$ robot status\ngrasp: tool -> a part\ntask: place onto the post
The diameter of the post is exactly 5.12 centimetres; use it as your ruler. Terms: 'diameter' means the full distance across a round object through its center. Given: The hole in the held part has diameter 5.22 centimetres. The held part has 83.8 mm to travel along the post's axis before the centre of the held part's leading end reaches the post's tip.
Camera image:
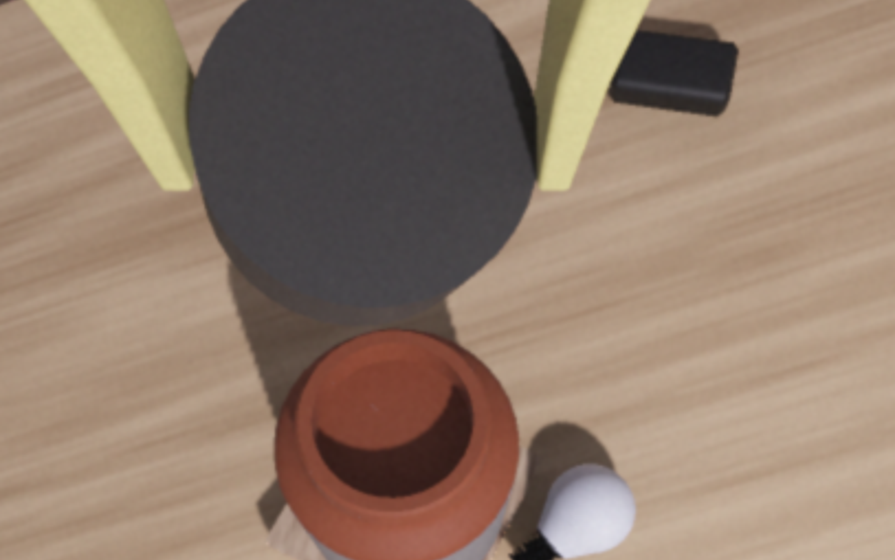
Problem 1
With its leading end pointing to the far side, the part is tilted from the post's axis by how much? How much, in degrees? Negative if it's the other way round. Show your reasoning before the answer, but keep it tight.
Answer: Leading end at x=355, y=175
20 mm back along its center line: x=366, y=143
If it were straight, that would be at x=345, y=110
The difference has a component of 31.1 px to the near side
At about 5.24 px/mm, that's 31.1 / 5.24 = 5.9 mm
Its back end leans asin(5.9 / 20) = 17° that way, so its leading end points to the far side
=> 17
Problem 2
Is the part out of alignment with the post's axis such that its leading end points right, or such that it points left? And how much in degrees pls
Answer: Left, 7 deg
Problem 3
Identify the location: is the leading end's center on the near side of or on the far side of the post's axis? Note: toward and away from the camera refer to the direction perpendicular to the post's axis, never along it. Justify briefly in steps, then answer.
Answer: Leading end at x=355, y=175, post at x=392, y=418
Gap along the axis ≈ 83.8 mm
Pushed straight on, it lands at x=382, y=344
Its miss has a component of 75.2 px to the far side
Scale that way ≈ 3.59 px/mm
Offset = 75.2 / 3.59 = 20.9 mm
=> Far side
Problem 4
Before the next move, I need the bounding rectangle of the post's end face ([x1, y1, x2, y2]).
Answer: [298, 331, 487, 511]
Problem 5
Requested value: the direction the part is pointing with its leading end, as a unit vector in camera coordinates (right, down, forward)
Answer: [-0.18, 0.05, 0.98]
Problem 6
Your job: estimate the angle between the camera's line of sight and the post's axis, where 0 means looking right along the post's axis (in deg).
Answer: 17 deg
